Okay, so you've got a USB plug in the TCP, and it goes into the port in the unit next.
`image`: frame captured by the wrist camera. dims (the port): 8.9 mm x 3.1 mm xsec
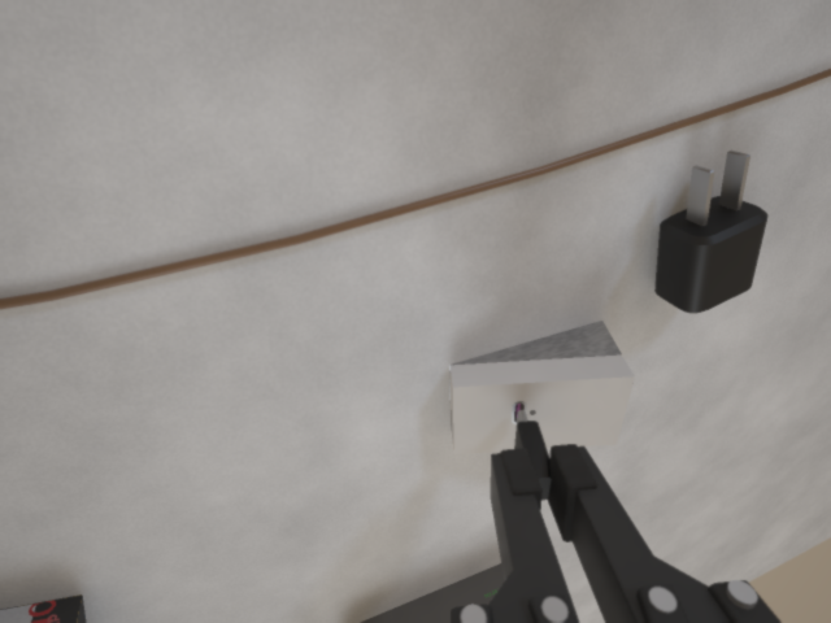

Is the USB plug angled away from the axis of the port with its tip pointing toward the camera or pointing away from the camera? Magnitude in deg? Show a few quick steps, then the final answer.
If it were straight, the USB plug would be seen about 49° from end-on
It's seen about 49° from end-on
Its back end leans 49 - 49 = 0°
Answer: 0°

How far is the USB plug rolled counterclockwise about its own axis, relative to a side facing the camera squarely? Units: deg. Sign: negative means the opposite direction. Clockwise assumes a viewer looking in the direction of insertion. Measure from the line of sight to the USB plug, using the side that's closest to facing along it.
-15

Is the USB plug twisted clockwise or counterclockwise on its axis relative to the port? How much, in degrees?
0°

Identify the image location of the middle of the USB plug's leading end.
x=520, y=418

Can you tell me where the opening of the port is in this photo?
x=519, y=412

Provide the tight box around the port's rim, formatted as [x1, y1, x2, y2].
[513, 403, 524, 422]

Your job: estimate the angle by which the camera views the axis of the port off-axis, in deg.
48°

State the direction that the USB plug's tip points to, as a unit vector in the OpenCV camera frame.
[-0.03, -0.55, 0.84]

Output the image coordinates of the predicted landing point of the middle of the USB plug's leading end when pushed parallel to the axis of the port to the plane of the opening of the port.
x=519, y=412
